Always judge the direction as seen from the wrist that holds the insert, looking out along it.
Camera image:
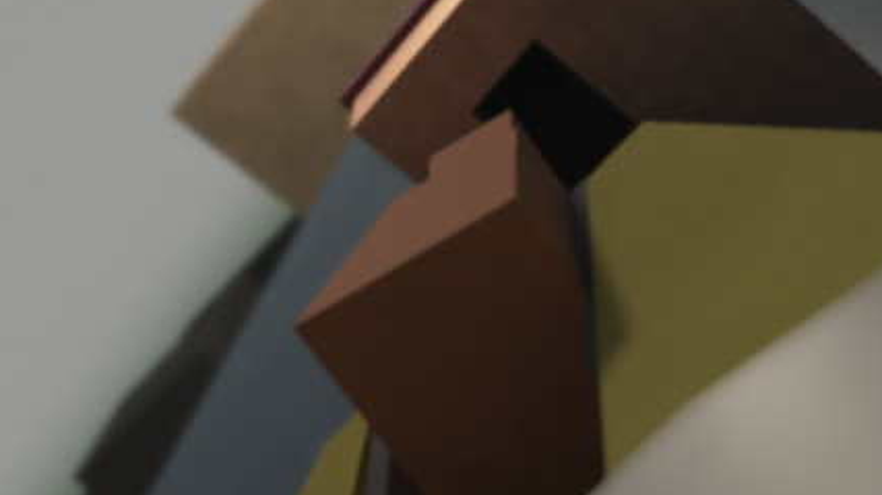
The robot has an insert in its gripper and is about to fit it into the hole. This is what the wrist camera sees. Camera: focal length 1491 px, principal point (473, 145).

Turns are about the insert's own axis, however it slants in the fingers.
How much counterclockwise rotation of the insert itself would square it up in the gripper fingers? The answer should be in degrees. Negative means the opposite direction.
16
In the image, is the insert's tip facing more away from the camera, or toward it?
away
